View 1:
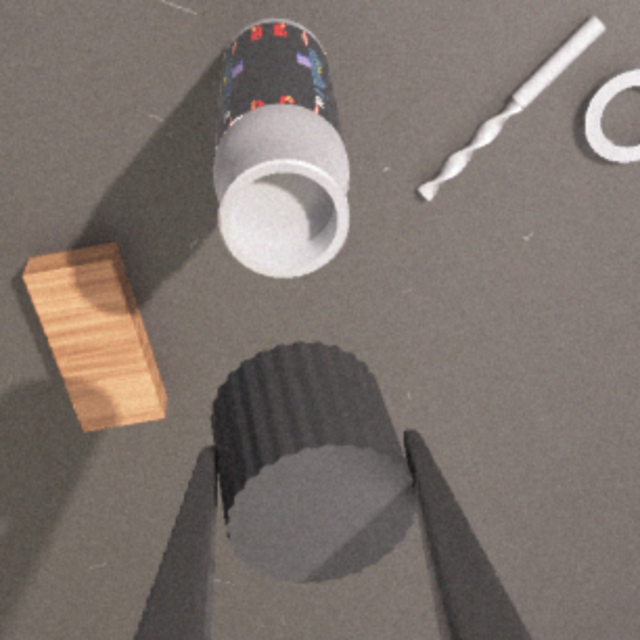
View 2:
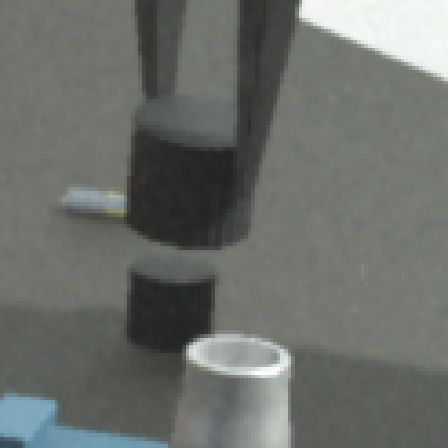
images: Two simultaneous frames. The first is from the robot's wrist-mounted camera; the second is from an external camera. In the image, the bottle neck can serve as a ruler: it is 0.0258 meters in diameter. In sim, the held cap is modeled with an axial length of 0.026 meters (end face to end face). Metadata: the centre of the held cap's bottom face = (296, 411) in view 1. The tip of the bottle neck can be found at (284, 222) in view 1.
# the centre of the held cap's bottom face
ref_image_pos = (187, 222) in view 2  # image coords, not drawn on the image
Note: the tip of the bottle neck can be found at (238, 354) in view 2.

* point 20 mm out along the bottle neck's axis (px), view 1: (287, 272)
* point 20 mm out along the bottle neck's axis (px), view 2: (244, 277)
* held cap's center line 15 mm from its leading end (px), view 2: (193, 164)
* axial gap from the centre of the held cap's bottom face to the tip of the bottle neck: 36.6 mm
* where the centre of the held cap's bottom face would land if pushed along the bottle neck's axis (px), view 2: (177, 366)
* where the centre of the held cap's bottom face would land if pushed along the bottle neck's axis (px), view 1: (289, 303)
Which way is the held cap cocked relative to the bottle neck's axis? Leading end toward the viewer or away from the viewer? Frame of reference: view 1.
toward
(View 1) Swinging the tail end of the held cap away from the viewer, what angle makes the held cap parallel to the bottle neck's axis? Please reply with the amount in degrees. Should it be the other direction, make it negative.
-3
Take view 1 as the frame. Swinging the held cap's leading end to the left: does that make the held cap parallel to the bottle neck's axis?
no
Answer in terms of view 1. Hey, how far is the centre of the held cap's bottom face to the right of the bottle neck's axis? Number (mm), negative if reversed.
0.0
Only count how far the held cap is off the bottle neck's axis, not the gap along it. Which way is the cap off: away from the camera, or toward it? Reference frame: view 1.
away
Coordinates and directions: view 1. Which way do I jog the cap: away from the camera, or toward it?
toward
